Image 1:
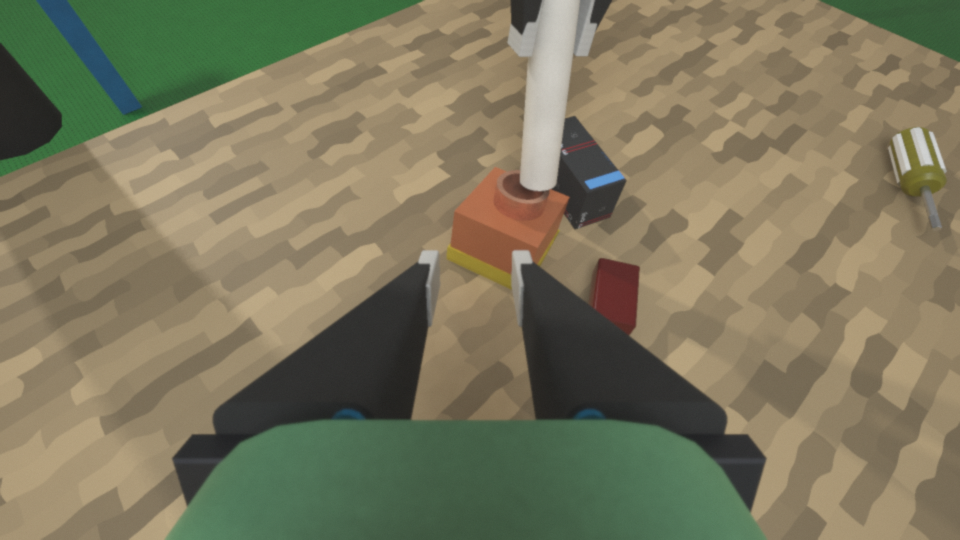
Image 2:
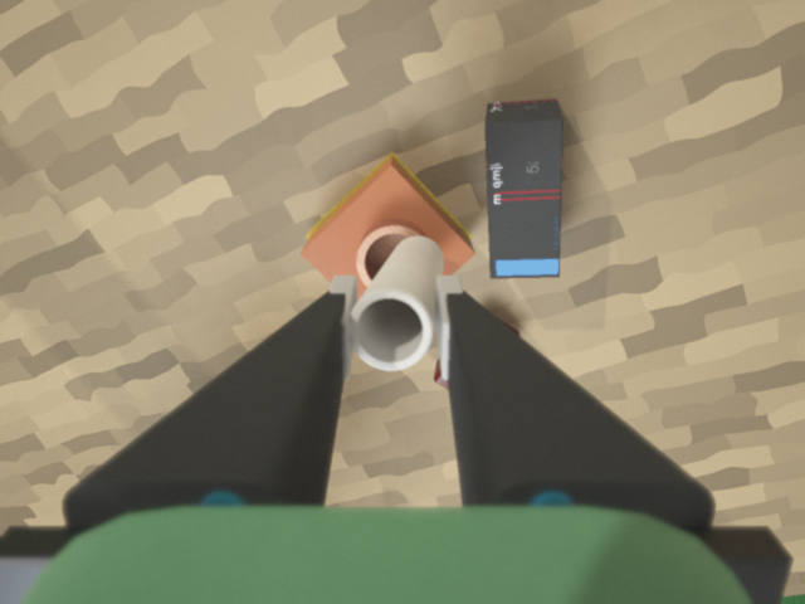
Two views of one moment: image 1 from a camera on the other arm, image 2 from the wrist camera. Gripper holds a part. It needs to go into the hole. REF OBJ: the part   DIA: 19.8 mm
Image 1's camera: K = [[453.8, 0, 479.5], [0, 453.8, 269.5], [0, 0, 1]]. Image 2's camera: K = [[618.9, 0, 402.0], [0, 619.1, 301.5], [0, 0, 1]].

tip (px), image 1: (538, 180)
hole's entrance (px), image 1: (523, 186)
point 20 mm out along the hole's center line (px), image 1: (531, 154)
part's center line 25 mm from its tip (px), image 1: (542, 137)
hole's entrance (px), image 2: (394, 262)
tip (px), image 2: (417, 262)
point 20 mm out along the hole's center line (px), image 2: (393, 280)
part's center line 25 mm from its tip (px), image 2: (412, 274)
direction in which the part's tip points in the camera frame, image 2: [0.09, -0.23, 0.97]
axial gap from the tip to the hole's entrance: 2 mm
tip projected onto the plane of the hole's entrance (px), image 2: (417, 260)
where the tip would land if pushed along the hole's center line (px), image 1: (537, 183)
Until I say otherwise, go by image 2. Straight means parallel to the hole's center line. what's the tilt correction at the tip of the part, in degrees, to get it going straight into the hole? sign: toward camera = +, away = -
+7.7°
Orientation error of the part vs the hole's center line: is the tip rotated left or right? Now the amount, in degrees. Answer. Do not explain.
5.2 deg right
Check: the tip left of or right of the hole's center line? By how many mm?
9 mm right
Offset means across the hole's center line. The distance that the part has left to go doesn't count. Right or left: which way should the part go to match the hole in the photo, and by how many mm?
Left, 9 mm
